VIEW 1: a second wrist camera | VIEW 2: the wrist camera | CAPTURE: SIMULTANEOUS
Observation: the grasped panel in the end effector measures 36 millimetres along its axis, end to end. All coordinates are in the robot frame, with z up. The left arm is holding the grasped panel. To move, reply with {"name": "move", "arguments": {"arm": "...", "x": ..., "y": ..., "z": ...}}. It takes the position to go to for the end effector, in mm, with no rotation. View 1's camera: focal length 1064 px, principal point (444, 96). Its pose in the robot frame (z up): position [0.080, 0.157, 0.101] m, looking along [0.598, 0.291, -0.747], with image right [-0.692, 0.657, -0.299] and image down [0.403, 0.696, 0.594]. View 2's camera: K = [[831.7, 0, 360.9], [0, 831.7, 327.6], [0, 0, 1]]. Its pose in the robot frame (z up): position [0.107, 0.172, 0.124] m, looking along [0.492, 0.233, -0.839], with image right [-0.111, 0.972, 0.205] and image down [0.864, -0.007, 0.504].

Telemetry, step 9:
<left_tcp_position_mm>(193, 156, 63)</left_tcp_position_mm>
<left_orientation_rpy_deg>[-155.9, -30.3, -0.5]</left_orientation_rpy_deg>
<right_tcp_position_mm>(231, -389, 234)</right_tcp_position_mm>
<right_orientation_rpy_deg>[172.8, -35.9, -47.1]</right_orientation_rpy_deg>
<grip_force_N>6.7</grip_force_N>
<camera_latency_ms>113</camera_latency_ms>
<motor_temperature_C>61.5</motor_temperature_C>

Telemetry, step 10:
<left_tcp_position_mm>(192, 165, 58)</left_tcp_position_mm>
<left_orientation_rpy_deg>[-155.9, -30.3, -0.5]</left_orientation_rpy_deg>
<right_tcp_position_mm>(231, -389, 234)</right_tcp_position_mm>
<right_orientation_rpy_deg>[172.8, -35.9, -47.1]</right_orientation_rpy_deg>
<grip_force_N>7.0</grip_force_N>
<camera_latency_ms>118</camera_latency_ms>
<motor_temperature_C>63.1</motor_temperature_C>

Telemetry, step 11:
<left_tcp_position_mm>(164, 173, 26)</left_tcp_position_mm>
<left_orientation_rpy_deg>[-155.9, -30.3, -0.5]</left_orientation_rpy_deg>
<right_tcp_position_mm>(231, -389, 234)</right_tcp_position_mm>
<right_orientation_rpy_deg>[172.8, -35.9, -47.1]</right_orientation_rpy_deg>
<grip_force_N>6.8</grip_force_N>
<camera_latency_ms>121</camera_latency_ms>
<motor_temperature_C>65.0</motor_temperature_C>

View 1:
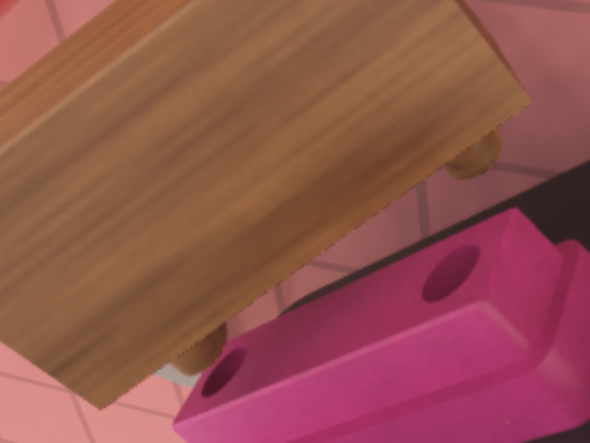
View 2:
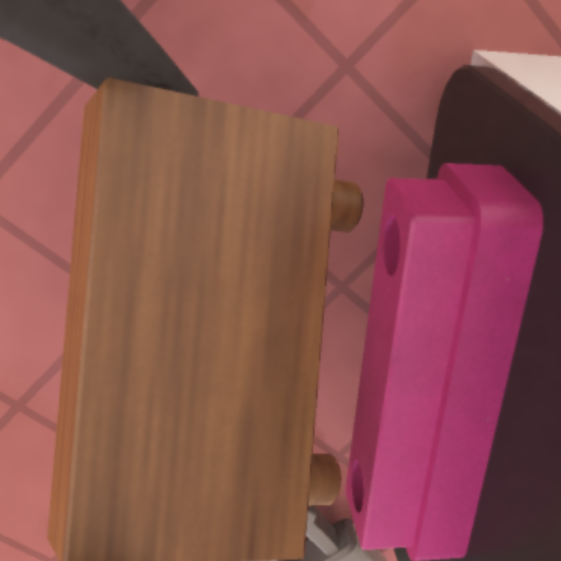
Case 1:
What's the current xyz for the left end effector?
(164, 173, 26)
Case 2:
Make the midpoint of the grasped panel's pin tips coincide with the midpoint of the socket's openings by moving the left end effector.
{"name": "move", "arguments": {"arm": "left", "x": 164, "y": 176, "z": 34}}
